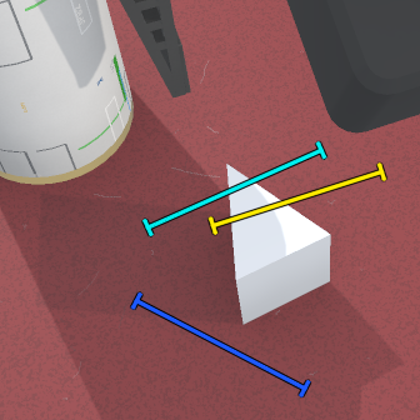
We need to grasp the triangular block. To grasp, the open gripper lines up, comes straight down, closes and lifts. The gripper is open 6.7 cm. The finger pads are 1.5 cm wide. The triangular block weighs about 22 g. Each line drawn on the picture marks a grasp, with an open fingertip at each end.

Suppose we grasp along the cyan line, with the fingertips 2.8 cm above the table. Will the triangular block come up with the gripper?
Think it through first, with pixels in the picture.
Open fingertips: (148, 227) and (321, 150)
Way in: clear.
The fingers overlap it by 0.6 cm from their tips.
Width at the pads: 1.1 cm
Once gripped, the pads press on it about 20° from head-on.
Weight: about 22 g
Center of mass: (266, 249), 2.0 cm horizontally from the middle of where it's gripped
The pads can hold that.
Answer: Yes.
